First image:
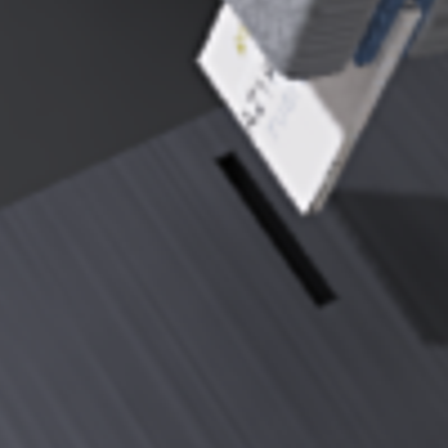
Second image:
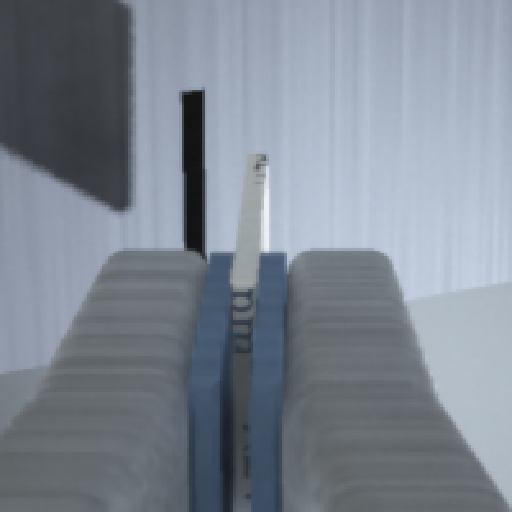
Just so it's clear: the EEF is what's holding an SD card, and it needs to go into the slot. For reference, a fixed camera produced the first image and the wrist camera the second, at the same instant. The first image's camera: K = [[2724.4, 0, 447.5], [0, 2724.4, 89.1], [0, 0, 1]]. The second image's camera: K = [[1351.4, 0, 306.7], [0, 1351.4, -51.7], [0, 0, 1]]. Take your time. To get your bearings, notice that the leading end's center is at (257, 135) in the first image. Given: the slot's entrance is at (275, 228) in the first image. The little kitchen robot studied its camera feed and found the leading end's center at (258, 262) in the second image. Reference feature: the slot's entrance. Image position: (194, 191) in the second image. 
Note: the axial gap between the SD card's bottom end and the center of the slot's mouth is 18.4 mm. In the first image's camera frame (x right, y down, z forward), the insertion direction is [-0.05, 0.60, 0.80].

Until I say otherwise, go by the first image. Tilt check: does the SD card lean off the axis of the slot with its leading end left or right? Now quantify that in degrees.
19° left
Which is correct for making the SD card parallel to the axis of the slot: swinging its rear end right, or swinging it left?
left
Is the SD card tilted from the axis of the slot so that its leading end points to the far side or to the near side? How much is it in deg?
9° to the near side
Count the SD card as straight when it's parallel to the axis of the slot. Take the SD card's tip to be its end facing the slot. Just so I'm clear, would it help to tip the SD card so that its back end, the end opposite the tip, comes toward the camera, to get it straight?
Yes
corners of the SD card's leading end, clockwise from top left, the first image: (199, 62), (213, 59), (318, 211), (303, 215)
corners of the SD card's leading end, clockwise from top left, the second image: (247, 153), (268, 153), (269, 368), (249, 368)
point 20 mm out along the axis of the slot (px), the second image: (249, 259)
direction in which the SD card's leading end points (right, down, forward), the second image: [0.00, -0.18, 0.98]
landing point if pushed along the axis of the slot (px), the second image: (207, 199)
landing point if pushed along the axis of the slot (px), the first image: (258, 226)
